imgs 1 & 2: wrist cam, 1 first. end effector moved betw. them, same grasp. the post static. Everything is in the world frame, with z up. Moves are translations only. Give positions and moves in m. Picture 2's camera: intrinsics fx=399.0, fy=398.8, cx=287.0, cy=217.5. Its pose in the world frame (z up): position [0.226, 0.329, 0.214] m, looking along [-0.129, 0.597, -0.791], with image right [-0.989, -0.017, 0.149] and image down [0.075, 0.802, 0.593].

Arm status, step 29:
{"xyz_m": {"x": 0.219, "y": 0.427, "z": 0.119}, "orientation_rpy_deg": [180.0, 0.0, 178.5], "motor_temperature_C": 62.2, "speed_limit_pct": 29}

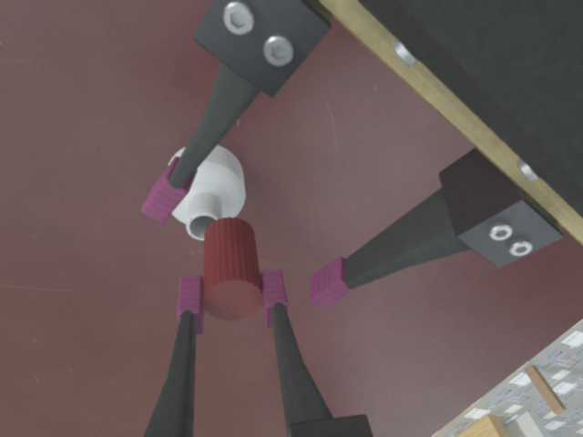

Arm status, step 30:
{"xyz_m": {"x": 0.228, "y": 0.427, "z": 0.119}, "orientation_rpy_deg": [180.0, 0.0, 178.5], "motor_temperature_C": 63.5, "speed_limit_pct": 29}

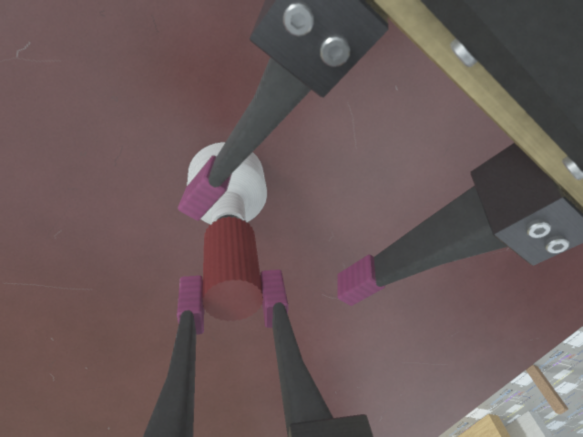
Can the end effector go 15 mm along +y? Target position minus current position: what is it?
{"x": 0.000, "y": 0.015, "z": 0.000}

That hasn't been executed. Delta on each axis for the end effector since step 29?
{"x": 0.009, "y": 0.000, "z": 0.000}
